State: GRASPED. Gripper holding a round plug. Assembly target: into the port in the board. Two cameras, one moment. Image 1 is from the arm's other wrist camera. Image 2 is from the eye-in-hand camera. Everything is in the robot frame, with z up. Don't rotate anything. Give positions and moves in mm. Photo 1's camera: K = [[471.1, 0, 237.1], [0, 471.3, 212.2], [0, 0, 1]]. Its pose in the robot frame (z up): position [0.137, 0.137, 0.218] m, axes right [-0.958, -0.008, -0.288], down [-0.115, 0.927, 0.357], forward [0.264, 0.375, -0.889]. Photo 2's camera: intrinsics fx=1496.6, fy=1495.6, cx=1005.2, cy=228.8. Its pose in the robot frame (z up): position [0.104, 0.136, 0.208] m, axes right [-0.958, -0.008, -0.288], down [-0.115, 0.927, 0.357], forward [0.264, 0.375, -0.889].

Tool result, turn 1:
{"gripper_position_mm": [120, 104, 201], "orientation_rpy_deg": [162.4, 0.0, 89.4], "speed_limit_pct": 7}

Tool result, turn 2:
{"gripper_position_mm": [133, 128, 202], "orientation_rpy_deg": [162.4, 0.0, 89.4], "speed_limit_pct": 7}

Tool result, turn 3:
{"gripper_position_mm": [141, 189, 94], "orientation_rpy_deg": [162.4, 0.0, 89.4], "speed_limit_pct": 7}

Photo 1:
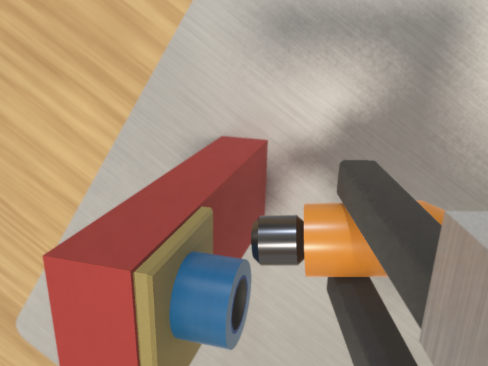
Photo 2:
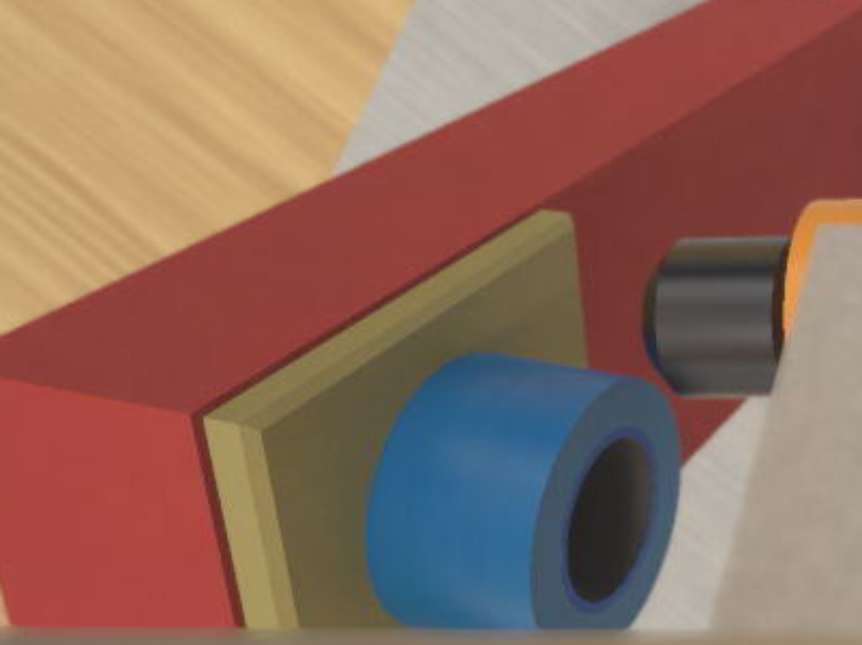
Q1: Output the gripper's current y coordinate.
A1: 189 mm
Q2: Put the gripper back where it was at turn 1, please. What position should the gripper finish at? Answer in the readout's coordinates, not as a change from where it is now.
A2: [120, 104, 201]
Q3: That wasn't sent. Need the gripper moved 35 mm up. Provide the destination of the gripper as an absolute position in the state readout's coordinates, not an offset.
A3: [141, 189, 129]
